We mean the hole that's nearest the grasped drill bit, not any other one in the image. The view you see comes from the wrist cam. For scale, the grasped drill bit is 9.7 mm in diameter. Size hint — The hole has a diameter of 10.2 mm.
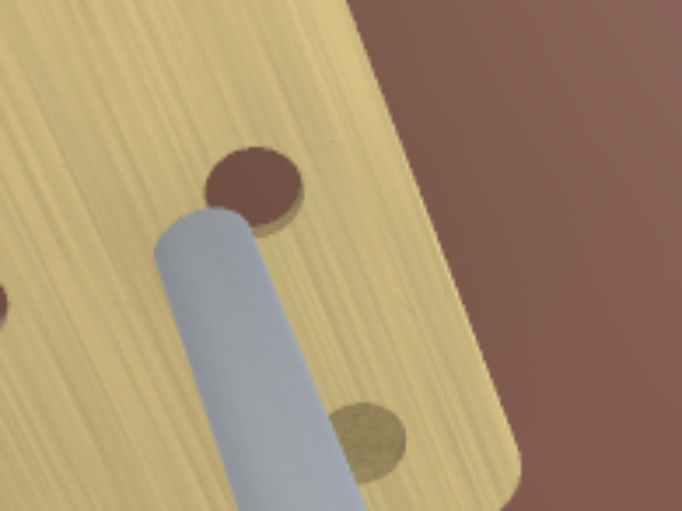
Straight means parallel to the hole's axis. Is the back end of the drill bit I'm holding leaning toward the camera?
No.
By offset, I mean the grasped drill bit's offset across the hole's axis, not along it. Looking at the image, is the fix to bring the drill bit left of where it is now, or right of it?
The fix is to bring it right.
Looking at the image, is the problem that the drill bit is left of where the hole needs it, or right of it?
It's left of it.
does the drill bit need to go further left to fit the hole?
no
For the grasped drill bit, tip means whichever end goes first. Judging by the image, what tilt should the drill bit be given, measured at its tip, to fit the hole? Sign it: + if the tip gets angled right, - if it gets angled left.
10°
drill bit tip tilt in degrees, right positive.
-10
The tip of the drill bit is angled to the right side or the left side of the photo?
It is angled to the left side.
